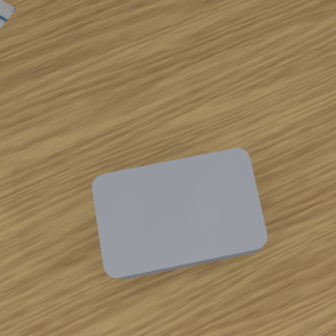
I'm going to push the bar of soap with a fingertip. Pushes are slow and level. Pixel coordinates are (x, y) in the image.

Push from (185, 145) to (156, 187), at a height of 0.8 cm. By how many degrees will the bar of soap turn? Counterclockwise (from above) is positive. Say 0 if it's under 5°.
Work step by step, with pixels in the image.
In the image, it goes mostly down.
The center of mass is at (180, 214).
The push's line passes left of the center of mass.
Pushing down, left of the center of mass, turns it counterclockwise.
Answer: 17
